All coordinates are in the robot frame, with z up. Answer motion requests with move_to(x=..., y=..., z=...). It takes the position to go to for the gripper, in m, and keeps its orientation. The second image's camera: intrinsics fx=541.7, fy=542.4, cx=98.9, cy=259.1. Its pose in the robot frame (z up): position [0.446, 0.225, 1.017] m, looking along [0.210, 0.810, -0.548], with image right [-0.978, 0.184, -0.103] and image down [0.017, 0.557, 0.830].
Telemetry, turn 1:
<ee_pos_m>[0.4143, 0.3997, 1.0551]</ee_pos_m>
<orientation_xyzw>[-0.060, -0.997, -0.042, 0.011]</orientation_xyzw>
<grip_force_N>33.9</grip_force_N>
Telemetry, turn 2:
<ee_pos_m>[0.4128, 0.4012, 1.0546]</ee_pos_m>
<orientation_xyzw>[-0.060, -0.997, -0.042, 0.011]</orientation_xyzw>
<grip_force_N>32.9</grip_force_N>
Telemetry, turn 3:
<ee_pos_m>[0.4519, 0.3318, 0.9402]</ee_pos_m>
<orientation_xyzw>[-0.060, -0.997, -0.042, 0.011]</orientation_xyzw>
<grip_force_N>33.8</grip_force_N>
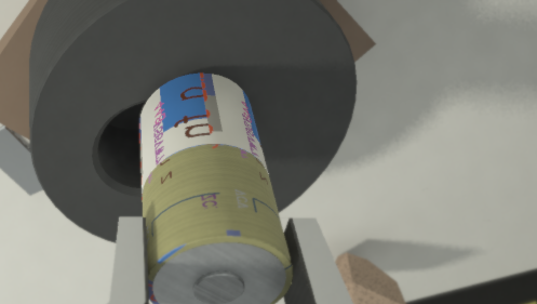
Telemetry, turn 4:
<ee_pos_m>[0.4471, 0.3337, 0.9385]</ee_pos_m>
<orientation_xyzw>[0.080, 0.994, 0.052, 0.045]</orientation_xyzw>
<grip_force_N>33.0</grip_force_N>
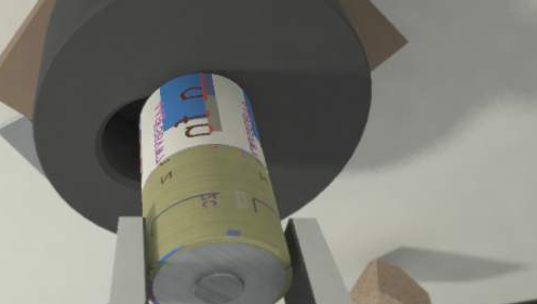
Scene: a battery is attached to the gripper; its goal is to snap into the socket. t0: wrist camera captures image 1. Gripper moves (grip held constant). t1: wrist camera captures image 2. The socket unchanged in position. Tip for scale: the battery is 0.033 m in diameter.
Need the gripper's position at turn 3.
[0.4519, 0.3318, 0.9402]
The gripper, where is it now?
[0.4471, 0.3337, 0.9385]
